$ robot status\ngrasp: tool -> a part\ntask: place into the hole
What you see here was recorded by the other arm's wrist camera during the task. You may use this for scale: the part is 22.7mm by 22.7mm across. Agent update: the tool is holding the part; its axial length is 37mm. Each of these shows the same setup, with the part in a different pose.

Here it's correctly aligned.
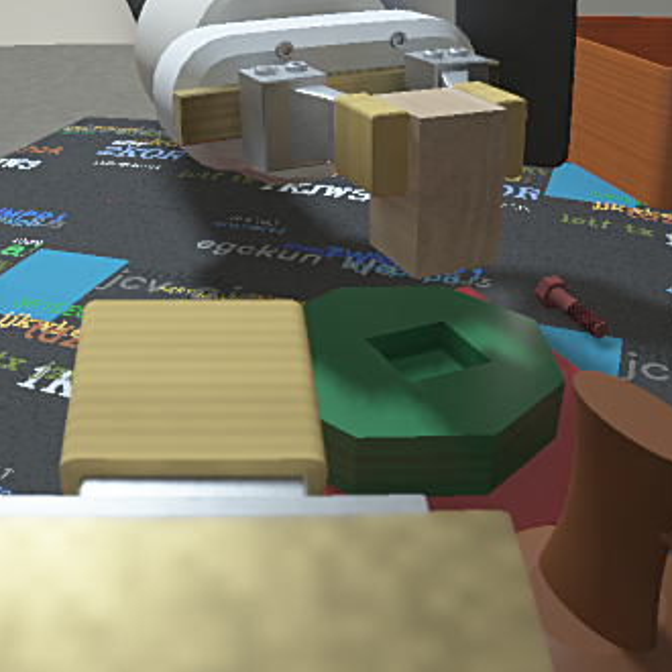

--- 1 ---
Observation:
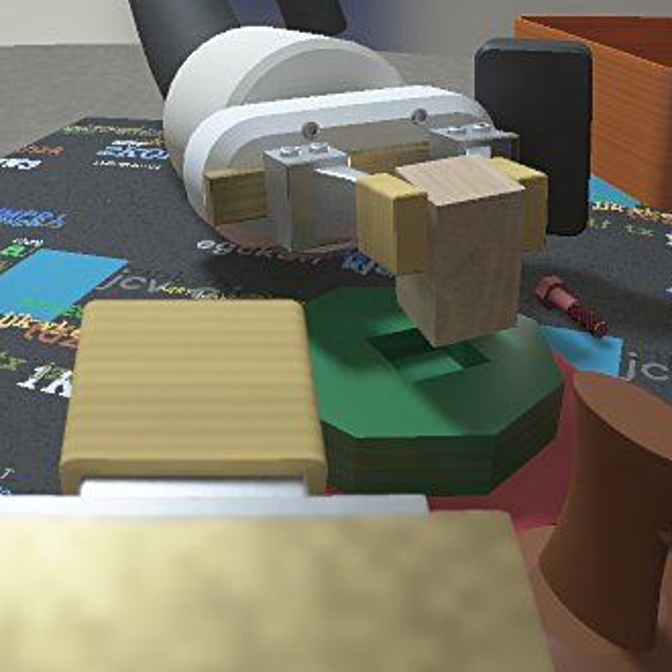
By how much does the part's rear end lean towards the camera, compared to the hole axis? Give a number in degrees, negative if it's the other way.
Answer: +5.8
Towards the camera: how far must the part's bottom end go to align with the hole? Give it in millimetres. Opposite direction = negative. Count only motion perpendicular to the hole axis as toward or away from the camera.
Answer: +3
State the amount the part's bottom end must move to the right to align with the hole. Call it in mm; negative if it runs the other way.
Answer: -7
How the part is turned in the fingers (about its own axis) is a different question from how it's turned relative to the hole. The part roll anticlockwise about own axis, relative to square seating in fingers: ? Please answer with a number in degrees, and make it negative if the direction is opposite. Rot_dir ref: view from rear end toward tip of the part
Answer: -4.1
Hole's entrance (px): (427, 349)
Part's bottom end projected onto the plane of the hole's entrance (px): (453, 345)

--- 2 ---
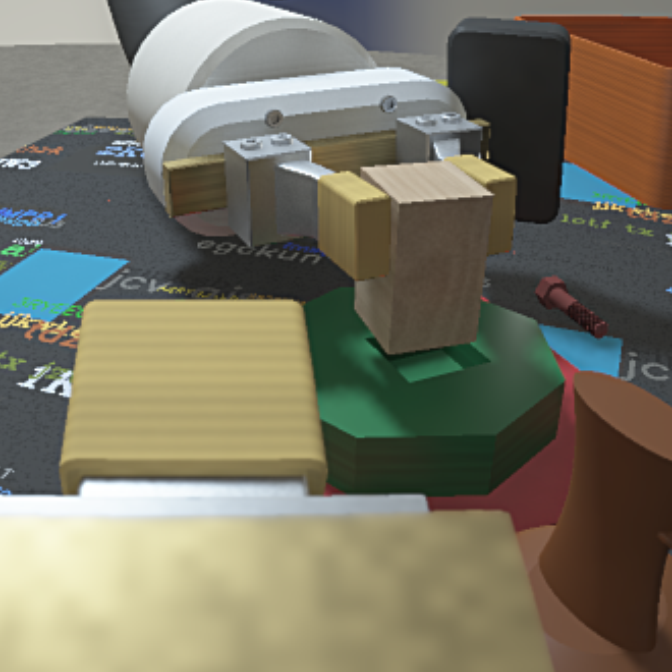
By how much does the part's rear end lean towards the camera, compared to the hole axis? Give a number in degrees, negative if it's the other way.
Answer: +1.5
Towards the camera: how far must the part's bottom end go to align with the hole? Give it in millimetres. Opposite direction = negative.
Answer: -6
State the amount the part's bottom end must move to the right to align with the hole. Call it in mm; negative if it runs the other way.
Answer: +4
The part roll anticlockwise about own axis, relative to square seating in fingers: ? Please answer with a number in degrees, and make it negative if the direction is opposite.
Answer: -6.2
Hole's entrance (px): (427, 349)
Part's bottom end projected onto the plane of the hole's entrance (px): (411, 360)

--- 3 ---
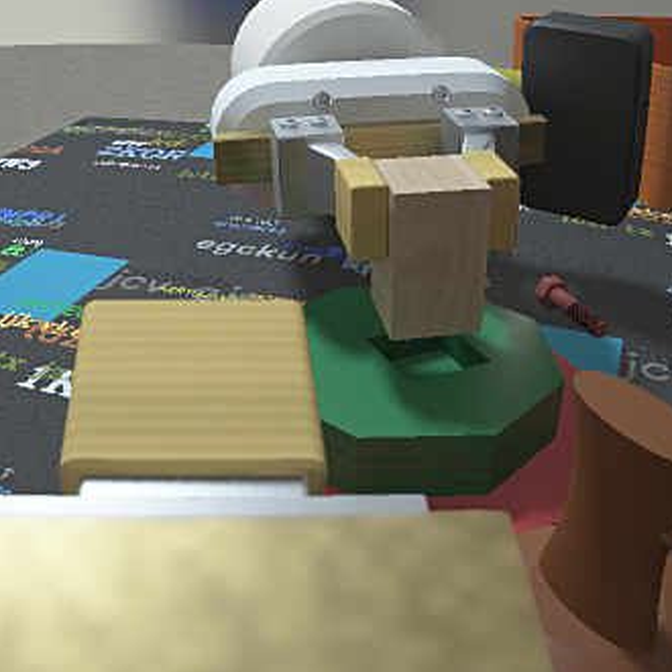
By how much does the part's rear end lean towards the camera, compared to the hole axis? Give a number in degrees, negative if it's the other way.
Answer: +2.2
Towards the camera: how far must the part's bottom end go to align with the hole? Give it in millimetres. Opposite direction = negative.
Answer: +2
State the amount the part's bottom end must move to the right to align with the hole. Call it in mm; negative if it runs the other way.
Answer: +1
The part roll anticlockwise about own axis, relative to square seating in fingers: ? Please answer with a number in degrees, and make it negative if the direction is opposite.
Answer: 0.0
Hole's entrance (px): (427, 349)
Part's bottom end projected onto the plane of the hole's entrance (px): (422, 346)

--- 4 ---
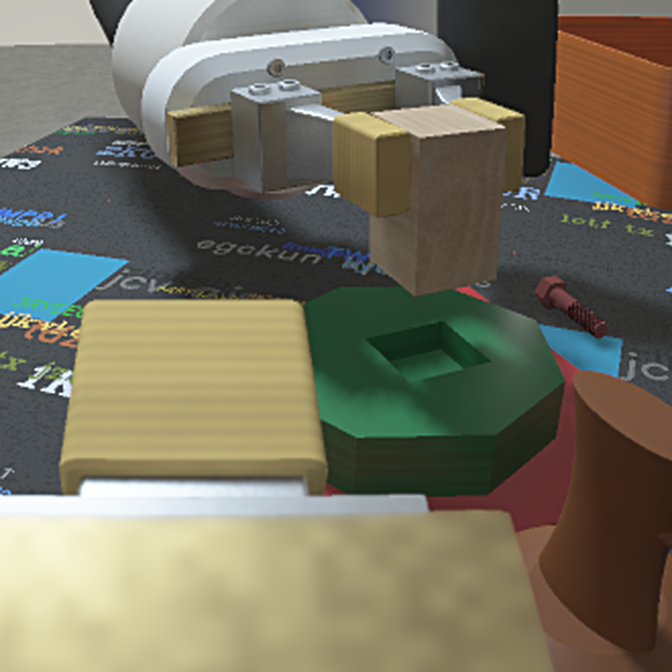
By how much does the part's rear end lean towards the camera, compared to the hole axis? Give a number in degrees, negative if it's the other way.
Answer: 0.0
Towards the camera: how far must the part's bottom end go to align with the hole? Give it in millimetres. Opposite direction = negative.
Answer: 0
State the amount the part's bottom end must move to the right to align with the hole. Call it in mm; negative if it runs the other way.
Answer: 0
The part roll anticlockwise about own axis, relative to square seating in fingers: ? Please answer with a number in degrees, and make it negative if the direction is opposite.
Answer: -3.9
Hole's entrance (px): (427, 349)
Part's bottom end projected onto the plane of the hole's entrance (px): (427, 349)

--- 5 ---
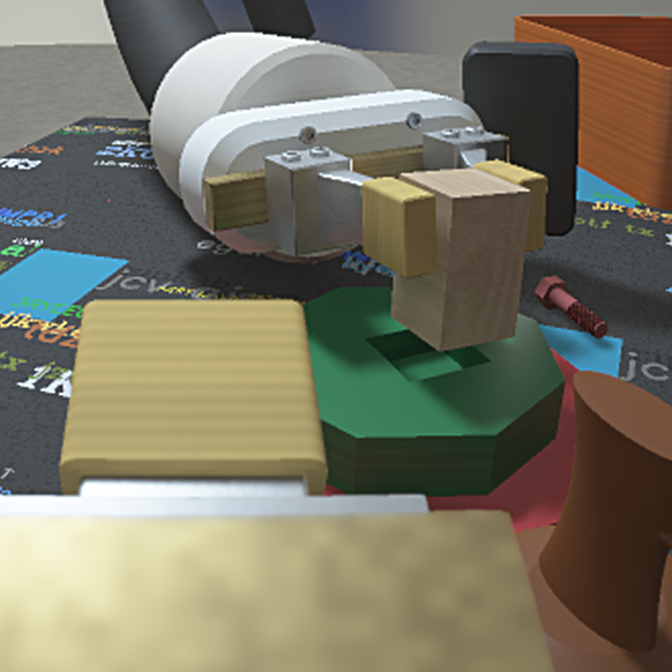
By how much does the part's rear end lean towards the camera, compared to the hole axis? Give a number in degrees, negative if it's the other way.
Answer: -4.9
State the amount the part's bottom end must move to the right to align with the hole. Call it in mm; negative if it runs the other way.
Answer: -6
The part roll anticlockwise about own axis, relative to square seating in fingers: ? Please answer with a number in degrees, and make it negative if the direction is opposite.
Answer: +0.1
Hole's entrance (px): (427, 349)
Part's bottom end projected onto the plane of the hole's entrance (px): (450, 349)

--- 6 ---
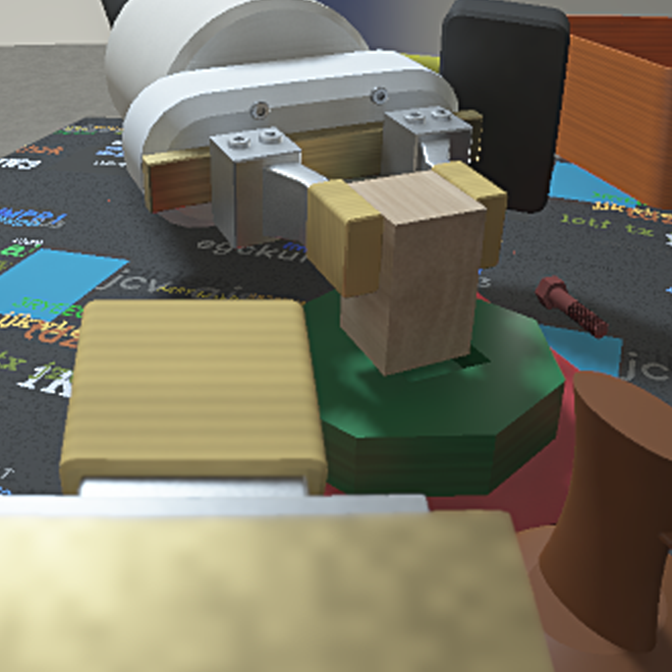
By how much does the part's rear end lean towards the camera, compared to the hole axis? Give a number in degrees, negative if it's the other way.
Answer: +3.8
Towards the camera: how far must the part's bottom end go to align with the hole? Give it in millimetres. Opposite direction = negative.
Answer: -12
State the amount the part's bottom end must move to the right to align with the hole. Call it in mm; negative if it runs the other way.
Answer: +6
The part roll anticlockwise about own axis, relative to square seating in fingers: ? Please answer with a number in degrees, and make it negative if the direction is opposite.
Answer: 0.0
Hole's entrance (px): (427, 349)
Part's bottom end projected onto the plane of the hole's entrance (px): (402, 372)

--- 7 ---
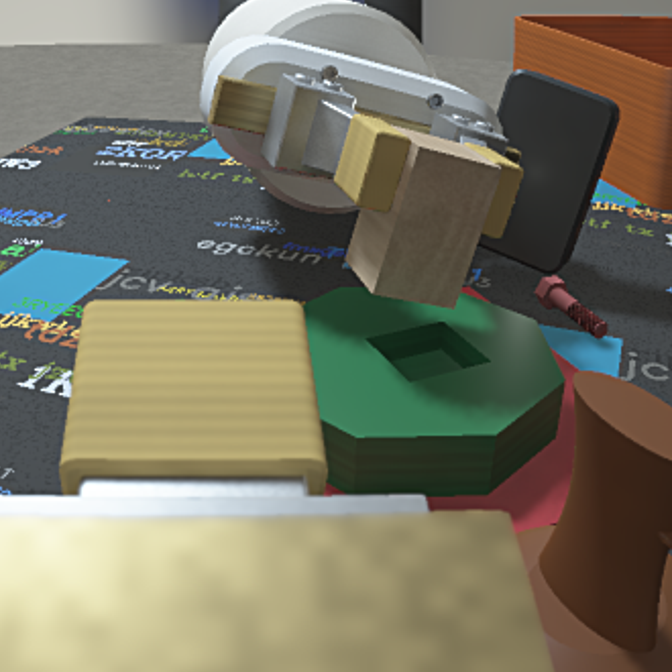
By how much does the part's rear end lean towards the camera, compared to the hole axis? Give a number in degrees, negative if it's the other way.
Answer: -8.2
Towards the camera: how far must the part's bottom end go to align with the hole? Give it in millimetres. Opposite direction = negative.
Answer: +8
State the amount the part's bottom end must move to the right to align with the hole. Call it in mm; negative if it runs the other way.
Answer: +8
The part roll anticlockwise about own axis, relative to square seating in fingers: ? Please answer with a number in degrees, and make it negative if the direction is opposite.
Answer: 0.0
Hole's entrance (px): (427, 349)
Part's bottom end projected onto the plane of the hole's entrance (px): (396, 333)
